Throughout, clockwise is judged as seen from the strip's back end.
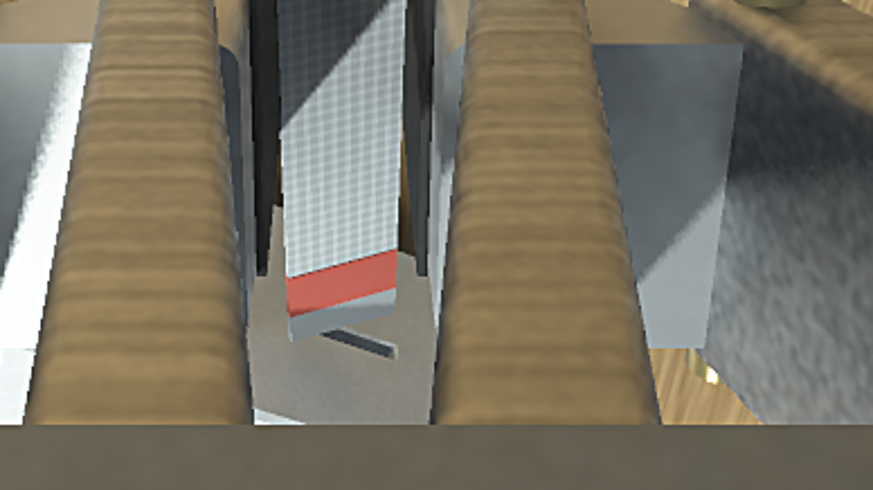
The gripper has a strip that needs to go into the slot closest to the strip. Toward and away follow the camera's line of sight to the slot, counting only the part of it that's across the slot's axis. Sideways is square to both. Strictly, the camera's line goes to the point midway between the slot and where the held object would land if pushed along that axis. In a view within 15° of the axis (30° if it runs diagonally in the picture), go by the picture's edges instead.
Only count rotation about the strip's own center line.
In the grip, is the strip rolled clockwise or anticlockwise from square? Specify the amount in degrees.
19.8° anticlockwise

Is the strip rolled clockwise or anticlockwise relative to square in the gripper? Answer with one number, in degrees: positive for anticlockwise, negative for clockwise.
19.8
